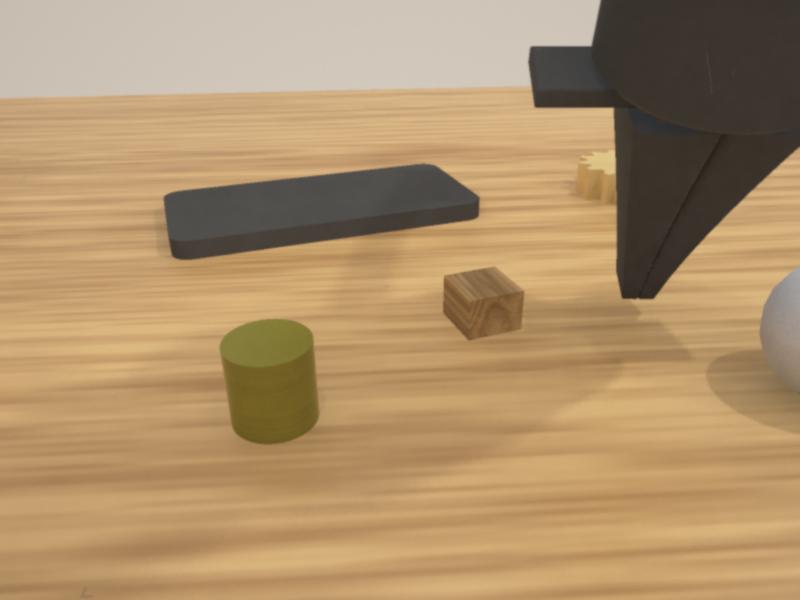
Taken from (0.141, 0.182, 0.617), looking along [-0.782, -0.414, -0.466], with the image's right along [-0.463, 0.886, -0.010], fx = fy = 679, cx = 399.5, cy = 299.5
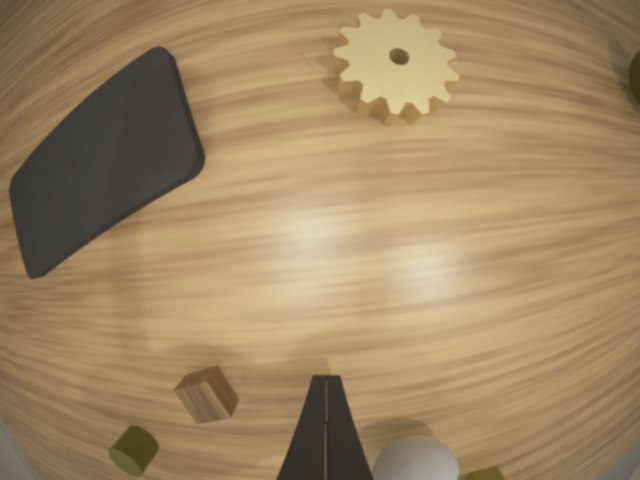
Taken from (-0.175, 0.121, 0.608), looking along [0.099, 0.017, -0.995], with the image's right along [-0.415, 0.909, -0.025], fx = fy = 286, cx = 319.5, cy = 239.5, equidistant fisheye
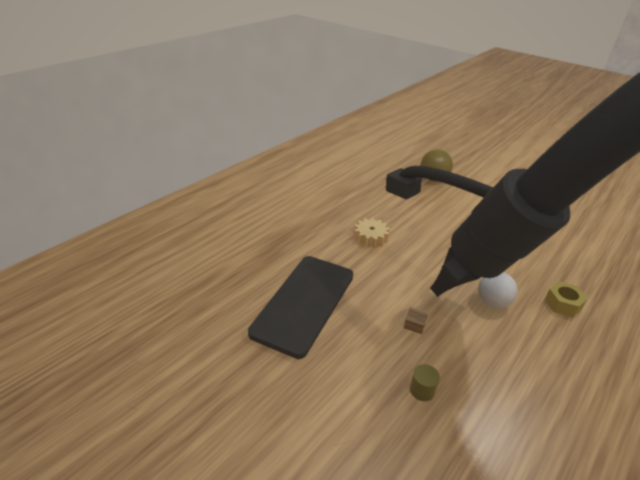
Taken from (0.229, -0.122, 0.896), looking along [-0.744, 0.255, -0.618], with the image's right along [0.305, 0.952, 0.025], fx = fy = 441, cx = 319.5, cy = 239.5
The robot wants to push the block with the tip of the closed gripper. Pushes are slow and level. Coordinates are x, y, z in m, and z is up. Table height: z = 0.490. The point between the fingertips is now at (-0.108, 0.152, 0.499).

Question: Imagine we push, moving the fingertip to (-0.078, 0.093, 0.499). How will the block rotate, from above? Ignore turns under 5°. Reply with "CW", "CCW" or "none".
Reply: CCW

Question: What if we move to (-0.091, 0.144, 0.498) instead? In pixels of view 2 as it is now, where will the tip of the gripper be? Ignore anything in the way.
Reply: (295, 400)
